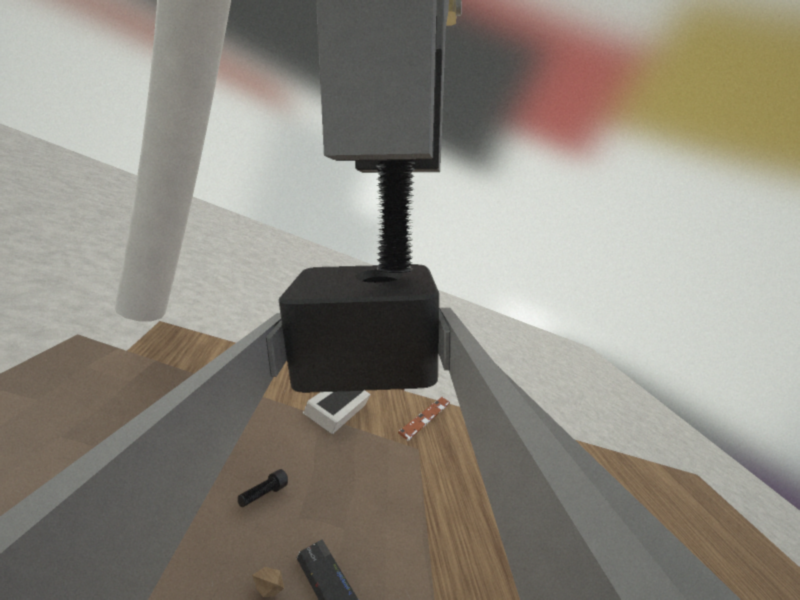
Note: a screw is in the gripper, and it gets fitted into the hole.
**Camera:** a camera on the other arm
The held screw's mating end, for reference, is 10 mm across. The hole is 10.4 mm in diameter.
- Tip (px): (394,270)
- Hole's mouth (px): (379,275)
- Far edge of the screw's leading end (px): (394,268)
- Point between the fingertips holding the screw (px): (390,165)
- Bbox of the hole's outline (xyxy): [361, 270, 397, 280]
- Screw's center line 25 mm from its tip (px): (395,173)
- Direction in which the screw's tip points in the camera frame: [-0.01, 0.98, 0.22]
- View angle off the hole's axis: 74°
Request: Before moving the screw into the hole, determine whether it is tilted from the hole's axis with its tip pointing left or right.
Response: Left
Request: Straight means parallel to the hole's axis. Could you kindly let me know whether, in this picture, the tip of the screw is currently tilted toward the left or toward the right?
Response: The tip is tilted toward the left.
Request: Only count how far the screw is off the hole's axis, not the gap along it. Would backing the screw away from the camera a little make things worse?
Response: No
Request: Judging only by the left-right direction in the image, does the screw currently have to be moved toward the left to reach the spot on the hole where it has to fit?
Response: Yes
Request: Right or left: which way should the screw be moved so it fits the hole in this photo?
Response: left
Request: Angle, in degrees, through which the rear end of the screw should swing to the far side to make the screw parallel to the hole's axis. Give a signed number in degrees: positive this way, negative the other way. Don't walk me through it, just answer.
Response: -7
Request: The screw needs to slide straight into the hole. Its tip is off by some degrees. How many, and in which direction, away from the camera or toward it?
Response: 7 degrees, toward the camera.
